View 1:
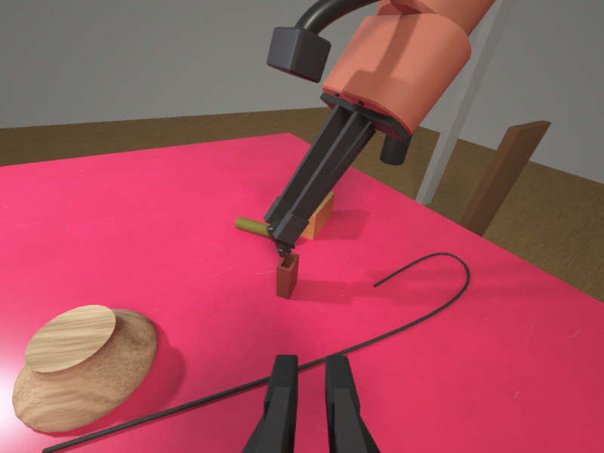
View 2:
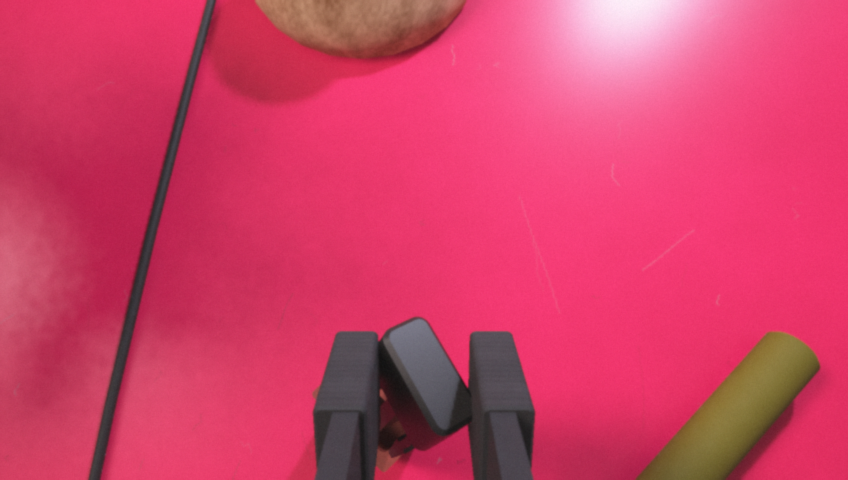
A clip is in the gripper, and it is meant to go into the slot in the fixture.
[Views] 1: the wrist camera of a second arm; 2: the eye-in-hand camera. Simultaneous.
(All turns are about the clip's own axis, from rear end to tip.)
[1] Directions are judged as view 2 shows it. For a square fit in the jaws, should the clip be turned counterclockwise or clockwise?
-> Clockwise
